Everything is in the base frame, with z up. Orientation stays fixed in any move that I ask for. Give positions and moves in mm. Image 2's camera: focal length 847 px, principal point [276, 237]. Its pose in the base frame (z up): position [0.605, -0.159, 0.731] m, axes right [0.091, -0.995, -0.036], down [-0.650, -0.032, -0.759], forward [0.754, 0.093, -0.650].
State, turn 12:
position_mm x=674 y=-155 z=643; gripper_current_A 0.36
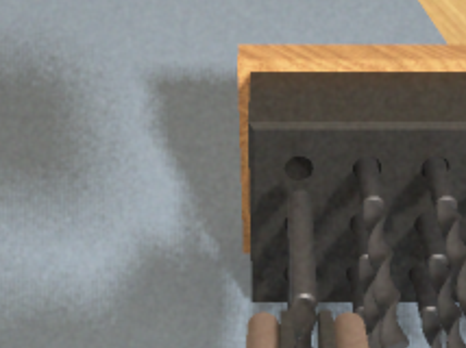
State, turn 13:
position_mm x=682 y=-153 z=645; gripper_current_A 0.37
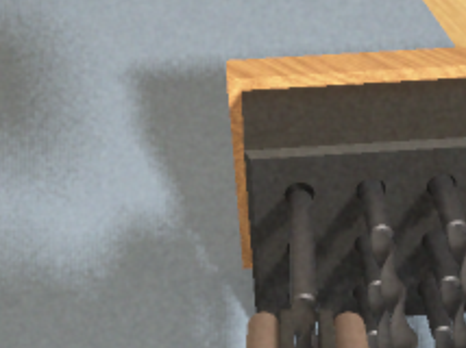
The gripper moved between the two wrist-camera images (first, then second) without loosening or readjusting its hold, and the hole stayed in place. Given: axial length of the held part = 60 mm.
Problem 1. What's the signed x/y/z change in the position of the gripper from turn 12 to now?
x=8 y=2 z=2

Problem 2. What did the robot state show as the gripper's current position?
x=682 y=-153 z=645
